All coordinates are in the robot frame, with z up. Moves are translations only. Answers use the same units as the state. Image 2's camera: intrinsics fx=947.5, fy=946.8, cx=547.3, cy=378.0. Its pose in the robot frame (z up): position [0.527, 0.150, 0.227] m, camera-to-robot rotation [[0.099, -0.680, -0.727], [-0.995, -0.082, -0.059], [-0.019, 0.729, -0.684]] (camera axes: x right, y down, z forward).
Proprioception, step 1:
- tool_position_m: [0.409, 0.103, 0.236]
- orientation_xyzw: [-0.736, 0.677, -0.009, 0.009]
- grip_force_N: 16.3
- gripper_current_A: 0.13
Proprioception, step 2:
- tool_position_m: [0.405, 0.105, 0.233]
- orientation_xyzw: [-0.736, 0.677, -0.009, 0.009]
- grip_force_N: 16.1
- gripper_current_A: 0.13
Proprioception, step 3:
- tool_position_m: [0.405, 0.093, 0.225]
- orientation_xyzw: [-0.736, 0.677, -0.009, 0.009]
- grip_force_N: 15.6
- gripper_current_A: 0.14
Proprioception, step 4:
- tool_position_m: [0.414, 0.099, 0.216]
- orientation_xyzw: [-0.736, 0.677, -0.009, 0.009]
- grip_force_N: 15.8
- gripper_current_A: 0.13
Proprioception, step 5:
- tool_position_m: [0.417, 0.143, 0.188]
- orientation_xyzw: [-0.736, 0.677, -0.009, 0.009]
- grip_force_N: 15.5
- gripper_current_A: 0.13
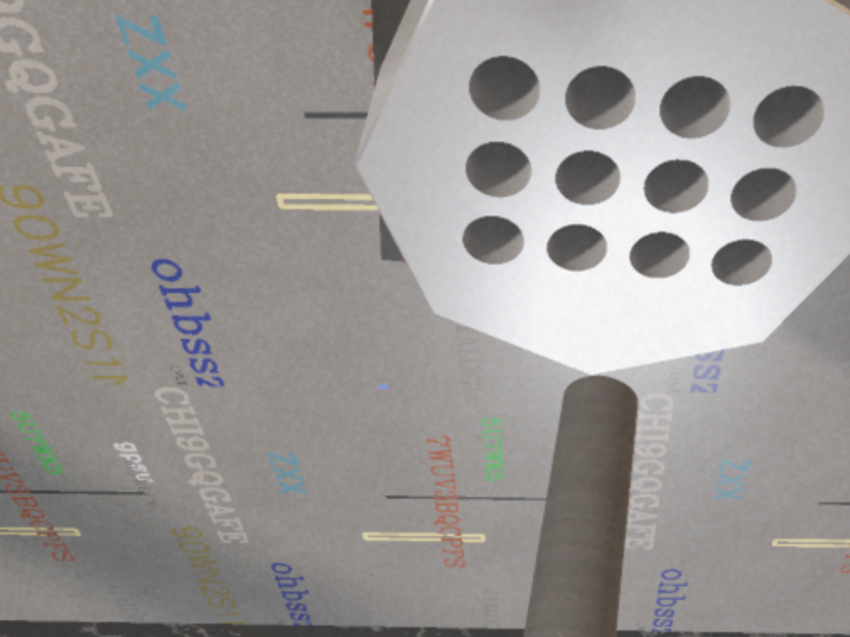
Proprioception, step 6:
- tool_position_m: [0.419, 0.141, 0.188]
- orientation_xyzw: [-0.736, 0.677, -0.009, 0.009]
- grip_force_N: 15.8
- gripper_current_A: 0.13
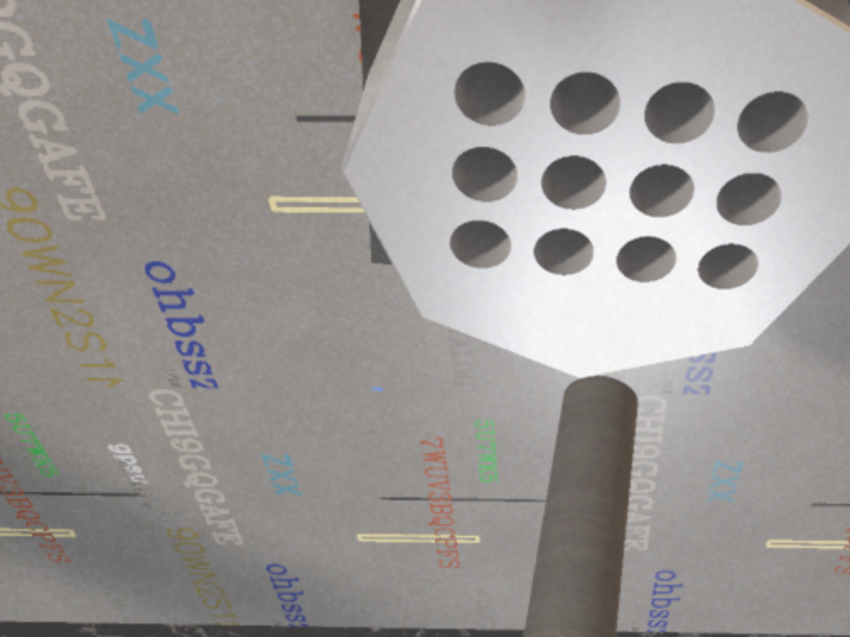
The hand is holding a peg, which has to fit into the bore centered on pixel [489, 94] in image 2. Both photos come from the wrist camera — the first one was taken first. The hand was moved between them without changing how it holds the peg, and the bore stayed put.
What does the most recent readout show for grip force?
15.8 N
